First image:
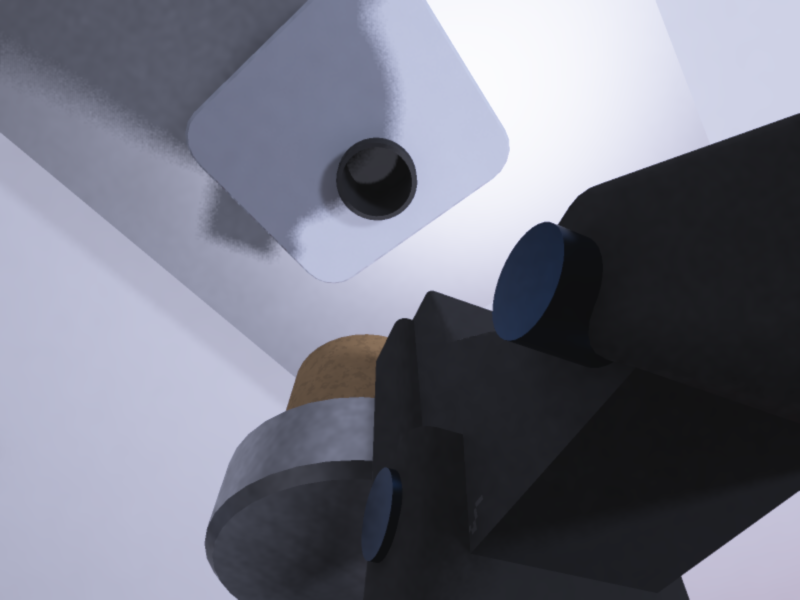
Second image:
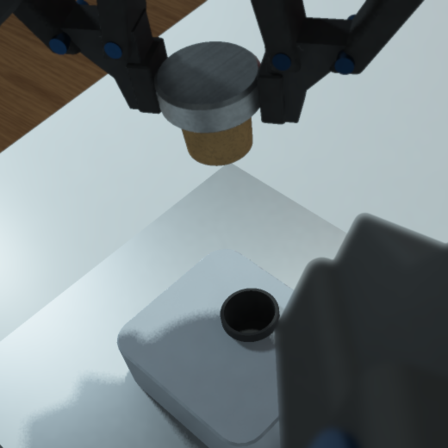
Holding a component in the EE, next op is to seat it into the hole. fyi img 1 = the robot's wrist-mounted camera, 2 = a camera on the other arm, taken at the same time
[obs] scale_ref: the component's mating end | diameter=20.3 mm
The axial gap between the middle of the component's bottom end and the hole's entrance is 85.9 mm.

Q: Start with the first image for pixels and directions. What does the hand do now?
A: It's lined up and straight, so slide it straight in.
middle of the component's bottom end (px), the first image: [366, 390]
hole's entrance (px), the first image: [376, 183]
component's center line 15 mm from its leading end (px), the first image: [362, 487]
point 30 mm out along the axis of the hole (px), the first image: [374, 224]
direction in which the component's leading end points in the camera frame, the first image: [-0.03, -0.54, 0.84]
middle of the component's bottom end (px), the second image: [220, 142]
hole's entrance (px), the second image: [249, 311]
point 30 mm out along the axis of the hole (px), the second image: [241, 264]
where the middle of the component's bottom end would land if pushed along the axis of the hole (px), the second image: [249, 311]
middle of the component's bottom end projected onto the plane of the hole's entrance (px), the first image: [376, 182]

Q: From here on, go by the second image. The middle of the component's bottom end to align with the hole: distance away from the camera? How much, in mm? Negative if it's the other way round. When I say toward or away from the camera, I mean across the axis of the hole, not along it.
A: 0.0
